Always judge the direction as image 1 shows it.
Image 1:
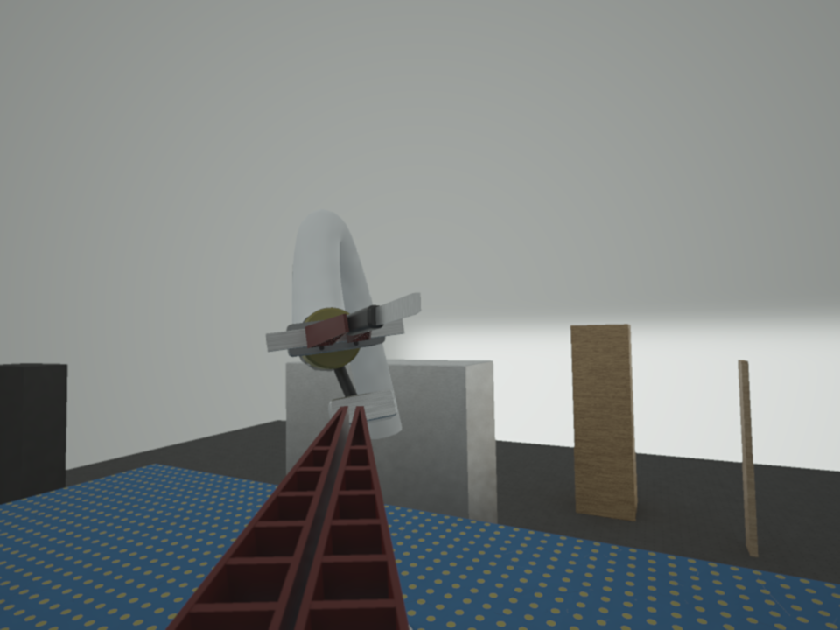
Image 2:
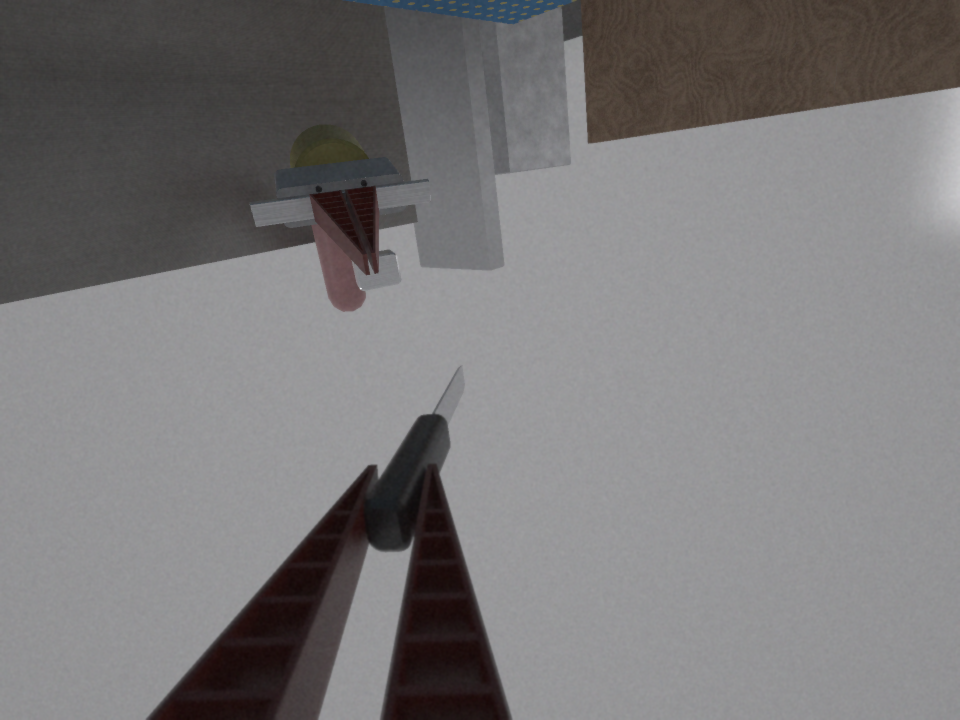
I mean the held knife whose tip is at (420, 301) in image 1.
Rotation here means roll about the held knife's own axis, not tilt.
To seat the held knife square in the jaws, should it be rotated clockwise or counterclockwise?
counterclockwise

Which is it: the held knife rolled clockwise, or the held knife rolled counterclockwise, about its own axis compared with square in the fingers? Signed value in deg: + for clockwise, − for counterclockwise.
7
